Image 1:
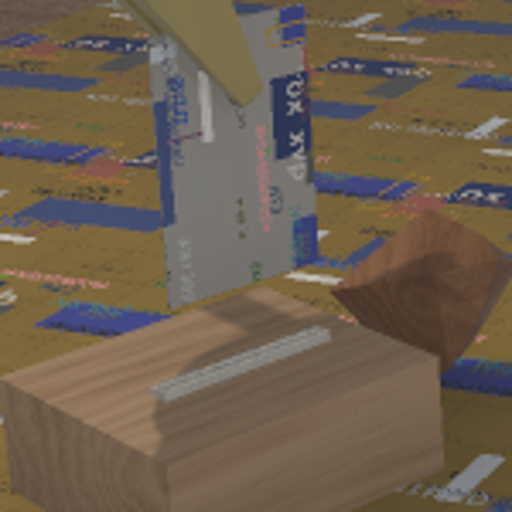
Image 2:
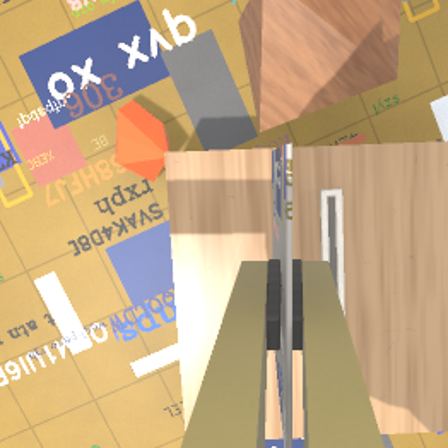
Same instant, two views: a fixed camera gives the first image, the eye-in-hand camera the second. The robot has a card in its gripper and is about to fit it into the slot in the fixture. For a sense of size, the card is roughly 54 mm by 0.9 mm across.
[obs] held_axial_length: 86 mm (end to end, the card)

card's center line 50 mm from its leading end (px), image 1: x=235, y=133
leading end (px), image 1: x=245, y=284

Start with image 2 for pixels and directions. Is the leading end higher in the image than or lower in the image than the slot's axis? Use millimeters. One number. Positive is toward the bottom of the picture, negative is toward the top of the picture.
-14

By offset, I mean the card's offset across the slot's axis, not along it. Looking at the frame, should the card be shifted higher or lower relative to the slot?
Lower
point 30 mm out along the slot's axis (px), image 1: x=235, y=264

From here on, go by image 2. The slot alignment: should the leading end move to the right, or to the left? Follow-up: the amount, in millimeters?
right, 19 mm
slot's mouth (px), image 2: x=333, y=284
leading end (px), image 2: x=274, y=245
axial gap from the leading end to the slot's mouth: 14 mm
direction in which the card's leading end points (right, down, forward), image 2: [-0.05, -0.20, 0.98]
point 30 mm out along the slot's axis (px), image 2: x=343, y=305
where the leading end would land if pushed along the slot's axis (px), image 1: x=249, y=327

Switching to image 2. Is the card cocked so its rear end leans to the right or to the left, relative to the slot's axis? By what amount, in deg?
right, 1.9 degrees

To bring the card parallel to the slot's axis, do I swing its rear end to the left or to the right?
left
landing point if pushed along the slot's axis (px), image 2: x=274, y=239
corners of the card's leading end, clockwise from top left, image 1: x=172, y=307, x=313, y=262, x=315, y=263, x=173, y=308
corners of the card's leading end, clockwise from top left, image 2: x=272, y=155, x=275, y=155, x=276, y=331, x=272, y=331
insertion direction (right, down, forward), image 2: [-0.02, -0.20, 0.98]
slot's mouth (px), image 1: x=243, y=357
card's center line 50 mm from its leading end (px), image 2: x=280, y=276
